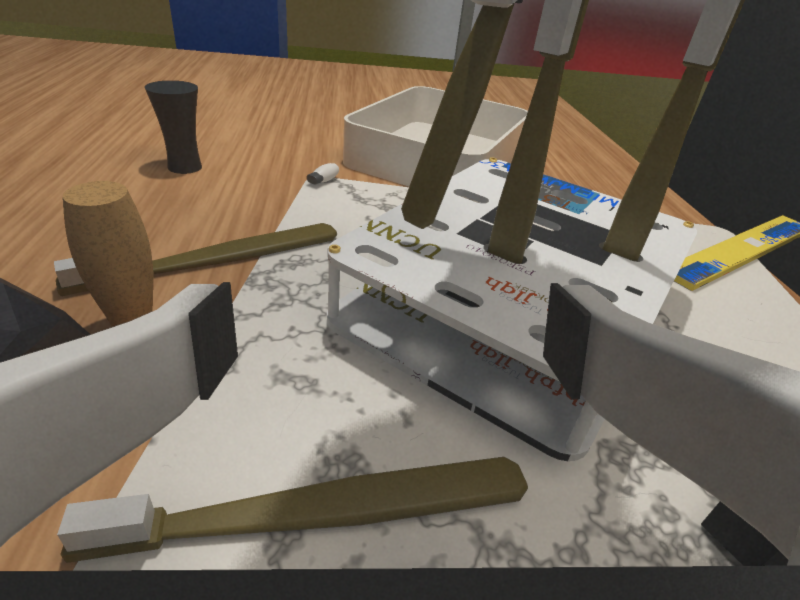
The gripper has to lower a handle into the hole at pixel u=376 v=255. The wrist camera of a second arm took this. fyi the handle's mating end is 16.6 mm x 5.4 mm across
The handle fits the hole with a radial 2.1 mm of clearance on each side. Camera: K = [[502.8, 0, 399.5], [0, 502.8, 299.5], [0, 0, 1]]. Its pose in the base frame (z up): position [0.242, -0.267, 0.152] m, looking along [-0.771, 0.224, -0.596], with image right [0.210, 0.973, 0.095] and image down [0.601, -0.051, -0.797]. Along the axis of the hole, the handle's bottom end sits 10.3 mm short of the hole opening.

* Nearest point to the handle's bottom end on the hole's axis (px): (378, 234)
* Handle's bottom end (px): (413, 224)
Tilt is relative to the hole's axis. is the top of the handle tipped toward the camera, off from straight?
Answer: no
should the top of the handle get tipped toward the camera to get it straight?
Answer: yes
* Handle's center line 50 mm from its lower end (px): (458, 108)
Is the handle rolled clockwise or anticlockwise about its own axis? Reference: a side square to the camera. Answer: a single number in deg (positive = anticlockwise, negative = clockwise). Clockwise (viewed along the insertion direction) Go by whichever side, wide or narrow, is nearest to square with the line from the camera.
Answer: -28.1
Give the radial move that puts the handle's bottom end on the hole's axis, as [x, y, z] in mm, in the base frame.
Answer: [7.7, -17.0, 0.0]
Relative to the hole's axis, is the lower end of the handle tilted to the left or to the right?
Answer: Left
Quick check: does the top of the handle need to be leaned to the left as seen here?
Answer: Yes.
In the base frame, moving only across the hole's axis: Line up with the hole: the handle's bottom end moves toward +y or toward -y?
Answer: -y
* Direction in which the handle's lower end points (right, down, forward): [-0.35, 0.88, 0.33]
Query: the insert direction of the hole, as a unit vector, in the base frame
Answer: [0.00, 0.00, -1.00]
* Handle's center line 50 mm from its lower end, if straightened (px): (428, 105)
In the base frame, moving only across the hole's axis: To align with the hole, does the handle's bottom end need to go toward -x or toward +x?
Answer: +x
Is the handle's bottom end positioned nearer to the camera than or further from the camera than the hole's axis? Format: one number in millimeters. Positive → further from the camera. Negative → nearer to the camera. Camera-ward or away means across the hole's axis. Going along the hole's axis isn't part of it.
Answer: 11.8
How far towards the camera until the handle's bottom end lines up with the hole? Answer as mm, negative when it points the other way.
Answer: 11.8
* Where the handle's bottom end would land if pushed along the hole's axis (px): (411, 245)
